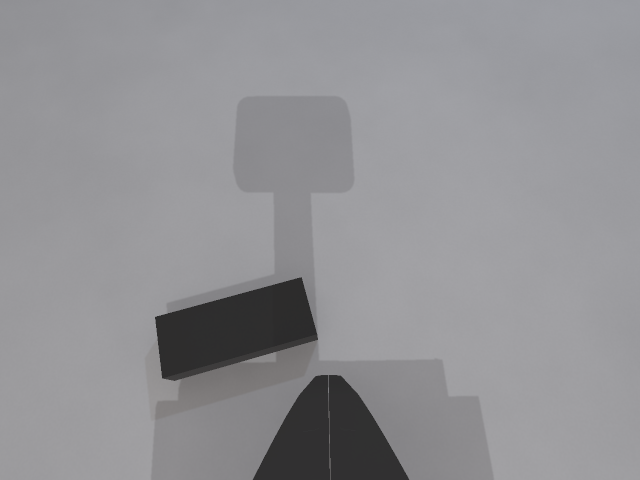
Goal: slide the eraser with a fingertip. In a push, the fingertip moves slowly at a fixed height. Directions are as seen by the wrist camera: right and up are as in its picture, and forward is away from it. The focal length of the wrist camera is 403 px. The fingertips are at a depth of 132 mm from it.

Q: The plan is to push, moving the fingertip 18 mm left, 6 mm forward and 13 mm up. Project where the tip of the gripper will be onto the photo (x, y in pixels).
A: (275, 334)

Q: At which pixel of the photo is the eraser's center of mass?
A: (238, 328)

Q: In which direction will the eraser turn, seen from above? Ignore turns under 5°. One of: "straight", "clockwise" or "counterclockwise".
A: counterclockwise

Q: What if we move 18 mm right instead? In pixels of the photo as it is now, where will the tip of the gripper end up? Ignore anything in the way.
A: (383, 378)
